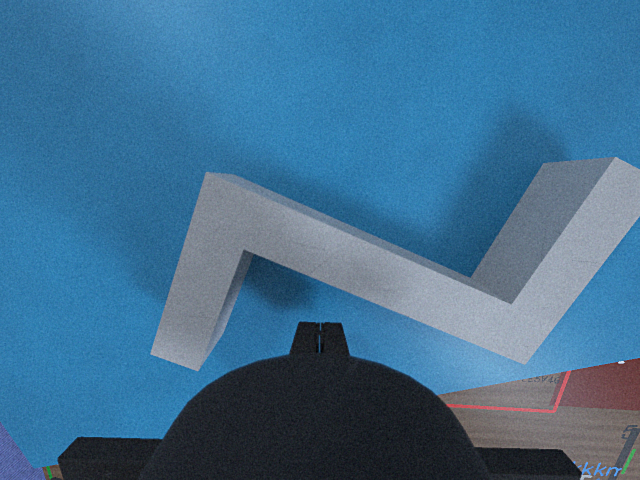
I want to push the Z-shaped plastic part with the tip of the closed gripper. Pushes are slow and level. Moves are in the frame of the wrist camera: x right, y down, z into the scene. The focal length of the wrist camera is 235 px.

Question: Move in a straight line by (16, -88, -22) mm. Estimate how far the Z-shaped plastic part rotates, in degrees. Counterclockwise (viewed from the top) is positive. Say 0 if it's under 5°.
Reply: -34

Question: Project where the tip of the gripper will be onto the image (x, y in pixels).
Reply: (361, 135)

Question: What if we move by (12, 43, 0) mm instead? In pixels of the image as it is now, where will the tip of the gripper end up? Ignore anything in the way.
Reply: (343, 422)

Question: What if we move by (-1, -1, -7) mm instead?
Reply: (318, 338)
